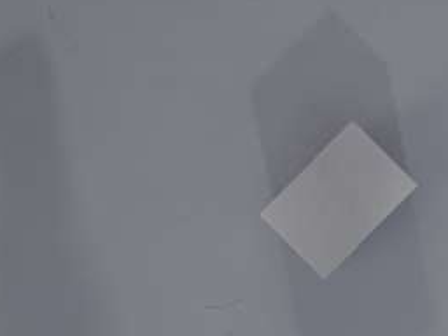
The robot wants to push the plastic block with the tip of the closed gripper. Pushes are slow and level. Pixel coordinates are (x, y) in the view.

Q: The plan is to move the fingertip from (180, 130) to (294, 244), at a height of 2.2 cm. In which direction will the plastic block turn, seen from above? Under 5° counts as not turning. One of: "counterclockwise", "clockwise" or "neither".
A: counterclockwise
